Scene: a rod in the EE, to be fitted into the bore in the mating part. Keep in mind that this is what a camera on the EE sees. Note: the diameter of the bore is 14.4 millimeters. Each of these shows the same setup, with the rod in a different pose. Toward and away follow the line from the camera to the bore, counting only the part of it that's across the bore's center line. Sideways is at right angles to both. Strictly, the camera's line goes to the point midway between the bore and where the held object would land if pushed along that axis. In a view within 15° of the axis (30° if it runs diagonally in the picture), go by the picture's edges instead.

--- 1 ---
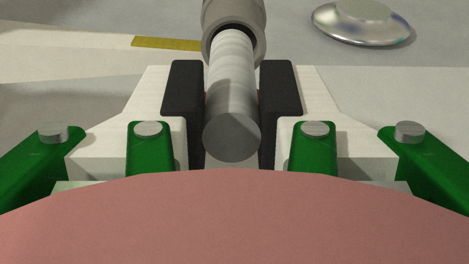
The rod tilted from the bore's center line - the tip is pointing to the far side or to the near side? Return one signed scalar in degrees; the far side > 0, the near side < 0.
0

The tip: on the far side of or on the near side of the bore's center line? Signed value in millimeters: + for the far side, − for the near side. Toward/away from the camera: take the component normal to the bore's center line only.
-2
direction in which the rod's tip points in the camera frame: [0.00, -0.51, 0.86]

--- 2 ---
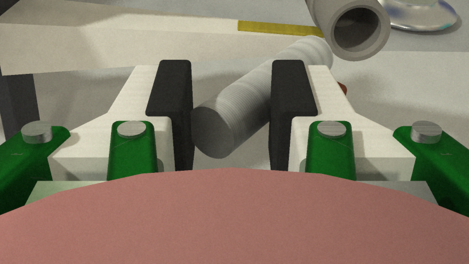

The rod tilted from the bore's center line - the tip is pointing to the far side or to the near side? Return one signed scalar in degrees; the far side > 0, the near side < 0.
19
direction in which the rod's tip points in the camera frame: [0.56, -0.43, 0.71]

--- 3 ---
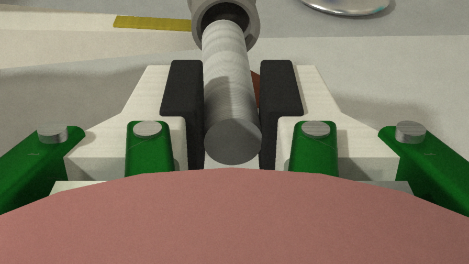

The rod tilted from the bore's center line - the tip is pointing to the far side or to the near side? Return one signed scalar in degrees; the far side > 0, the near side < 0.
-1

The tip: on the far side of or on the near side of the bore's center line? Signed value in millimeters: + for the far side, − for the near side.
3
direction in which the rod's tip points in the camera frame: [-0.06, -0.58, 0.81]

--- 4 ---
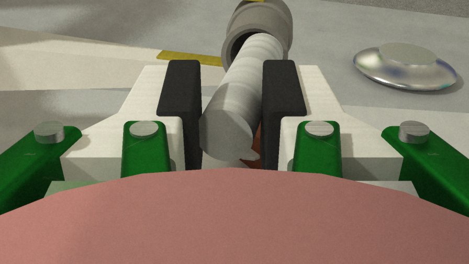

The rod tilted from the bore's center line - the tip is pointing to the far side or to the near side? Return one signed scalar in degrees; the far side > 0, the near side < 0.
-6

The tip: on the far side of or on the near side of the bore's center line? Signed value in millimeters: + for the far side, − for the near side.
-2
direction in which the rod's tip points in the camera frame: [0.22, -0.48, 0.85]

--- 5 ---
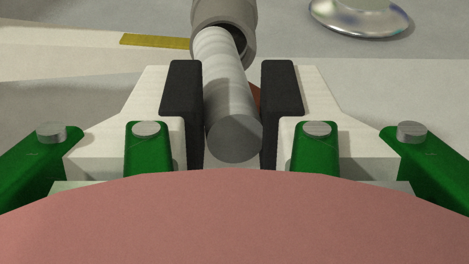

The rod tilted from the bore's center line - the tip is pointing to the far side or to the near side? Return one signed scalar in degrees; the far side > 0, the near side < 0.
1

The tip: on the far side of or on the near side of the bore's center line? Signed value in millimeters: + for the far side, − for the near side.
-1
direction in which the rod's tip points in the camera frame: [-0.13, -0.53, 0.84]
